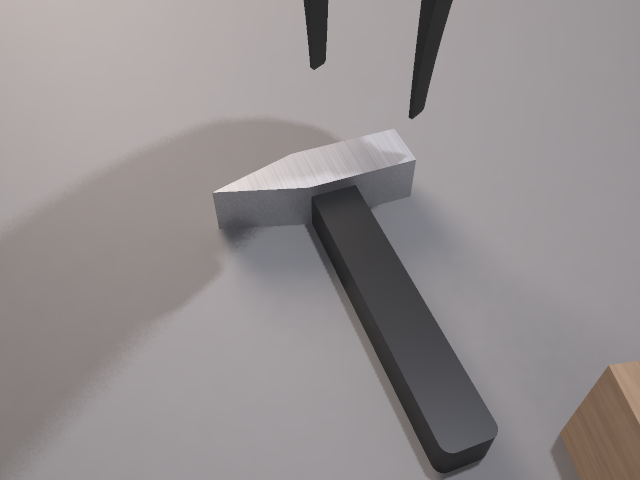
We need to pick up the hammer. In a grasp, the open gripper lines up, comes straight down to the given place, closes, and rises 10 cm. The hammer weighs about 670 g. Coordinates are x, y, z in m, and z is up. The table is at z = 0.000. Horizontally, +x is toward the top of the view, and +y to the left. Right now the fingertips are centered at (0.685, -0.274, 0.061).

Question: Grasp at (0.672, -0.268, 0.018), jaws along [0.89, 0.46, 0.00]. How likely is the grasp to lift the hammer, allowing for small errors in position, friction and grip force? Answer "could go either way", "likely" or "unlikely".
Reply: likely
